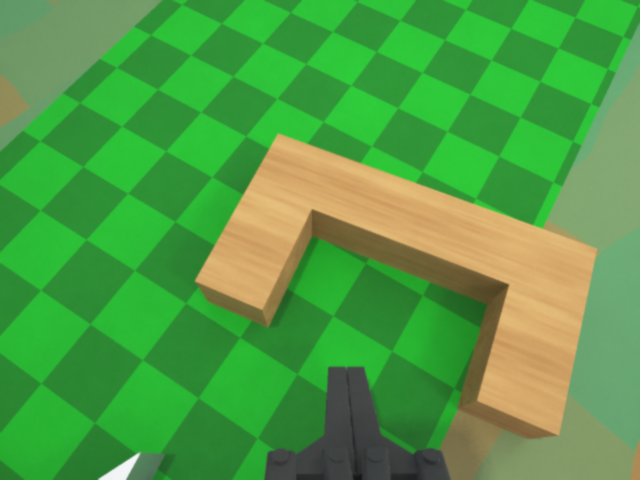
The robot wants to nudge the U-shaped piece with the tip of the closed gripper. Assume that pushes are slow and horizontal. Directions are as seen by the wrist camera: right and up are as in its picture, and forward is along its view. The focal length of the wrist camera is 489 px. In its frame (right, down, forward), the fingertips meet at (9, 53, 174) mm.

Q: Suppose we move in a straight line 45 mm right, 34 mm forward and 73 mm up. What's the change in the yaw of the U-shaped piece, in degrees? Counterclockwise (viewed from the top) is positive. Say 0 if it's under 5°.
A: 20
